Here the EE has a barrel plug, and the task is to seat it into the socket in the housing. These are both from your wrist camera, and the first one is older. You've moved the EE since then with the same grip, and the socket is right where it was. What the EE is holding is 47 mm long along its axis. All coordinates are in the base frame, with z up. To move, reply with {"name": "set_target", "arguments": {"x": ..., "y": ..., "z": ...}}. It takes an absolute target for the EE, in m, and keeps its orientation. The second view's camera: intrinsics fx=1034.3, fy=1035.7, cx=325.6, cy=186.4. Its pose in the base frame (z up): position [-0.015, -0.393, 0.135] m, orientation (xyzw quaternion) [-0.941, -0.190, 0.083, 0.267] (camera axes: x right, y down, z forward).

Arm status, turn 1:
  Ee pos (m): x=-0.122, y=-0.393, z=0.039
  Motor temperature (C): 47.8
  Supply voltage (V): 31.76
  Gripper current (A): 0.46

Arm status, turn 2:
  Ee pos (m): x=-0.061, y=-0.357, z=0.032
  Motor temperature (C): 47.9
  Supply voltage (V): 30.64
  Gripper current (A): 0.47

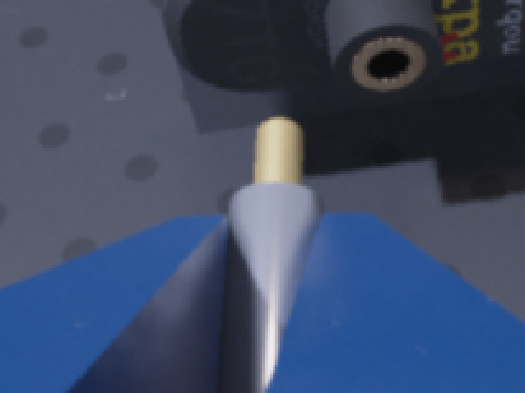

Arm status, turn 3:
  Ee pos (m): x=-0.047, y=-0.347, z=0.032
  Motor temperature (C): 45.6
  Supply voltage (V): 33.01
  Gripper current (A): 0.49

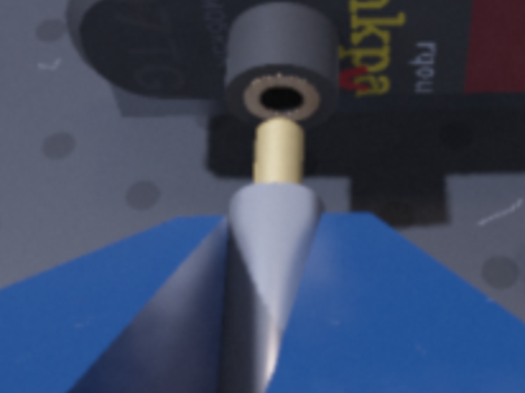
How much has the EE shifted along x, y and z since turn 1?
x=0.075, y=0.046, z=-0.007

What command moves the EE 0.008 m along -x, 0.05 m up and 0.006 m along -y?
{"name": "set_target", "arguments": {"x": -0.055, "y": -0.353, "z": 0.082}}
